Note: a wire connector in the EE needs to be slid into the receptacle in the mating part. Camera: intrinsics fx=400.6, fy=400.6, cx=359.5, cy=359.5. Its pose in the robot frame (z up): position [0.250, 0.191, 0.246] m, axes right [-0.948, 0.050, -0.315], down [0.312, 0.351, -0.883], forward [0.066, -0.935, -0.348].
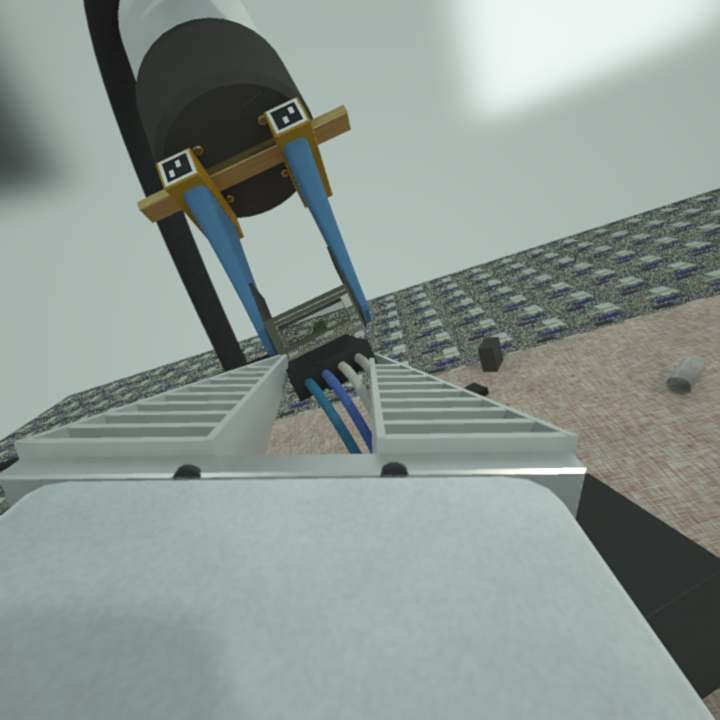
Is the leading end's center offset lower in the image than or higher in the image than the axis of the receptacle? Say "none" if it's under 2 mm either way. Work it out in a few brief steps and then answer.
Leading end at (319, 358), receptacle at (313, 322)
Gap along the axis ≈ 3.9 mm
Pushed straight in, it lands at (320, 358)
Its miss has a component of 36.4 px down in the image
Scale that way ≈ 2.54 px/mm
Offset = 36.4 / 2.54 = 14.3 mm
So: lower

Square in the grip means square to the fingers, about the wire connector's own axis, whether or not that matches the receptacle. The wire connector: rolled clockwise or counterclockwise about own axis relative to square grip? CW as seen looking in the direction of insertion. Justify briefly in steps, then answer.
Across its leading end, its midline runs from (287, 374) to (350, 343)
Square in the fingers, that would run from (283, 360) to (353, 356)
So it's rolled about 23° counterclockwise
So: counterclockwise

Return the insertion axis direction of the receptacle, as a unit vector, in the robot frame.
[0.06, -0.93, -0.36]

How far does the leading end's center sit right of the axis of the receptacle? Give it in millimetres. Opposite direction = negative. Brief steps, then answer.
Leading end at (319, 358), receptacle at (313, 322)
Gap along the axis ≈ 3.9 mm
Pushed straight in, it lands at (320, 358)
Its miss has a component of 6.8 px right
Scale that way ≈ 2.54 px/mm
Offset = 6.8 / 2.54 = 2.7 mm
So: 2.7

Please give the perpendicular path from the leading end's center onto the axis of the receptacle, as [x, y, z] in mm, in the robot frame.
[-1.9, -5.3, 13.4]

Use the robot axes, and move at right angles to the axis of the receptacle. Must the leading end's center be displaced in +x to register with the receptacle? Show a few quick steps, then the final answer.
Move right ≈ -2.7 mm, along [-0.95, 0.06, -0.31]
Move down in the image ≈ -14.3 mm, along [0.31, 0.36, -0.88]
x: -2.7 × -0.95 + -14.3 × 0.31 = -1.9 mm
So: no

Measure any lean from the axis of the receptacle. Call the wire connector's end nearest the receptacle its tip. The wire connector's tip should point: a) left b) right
b

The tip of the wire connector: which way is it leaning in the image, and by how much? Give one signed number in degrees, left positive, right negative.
18°

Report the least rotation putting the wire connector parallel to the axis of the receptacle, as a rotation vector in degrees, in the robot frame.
[15, 6, -13]

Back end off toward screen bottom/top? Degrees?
Toward screen bottom, 9°

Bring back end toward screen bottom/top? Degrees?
Toward screen top, 9°

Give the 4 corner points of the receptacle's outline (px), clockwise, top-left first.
(276, 326), (340, 296), (350, 318), (286, 348)

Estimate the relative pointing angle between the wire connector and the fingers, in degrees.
20°

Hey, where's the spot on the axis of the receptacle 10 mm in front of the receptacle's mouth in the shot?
(310, 319)

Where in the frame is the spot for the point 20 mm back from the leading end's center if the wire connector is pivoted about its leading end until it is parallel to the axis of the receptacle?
(312, 357)

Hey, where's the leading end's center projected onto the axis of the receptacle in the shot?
(312, 321)

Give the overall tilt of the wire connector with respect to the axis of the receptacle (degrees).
20°
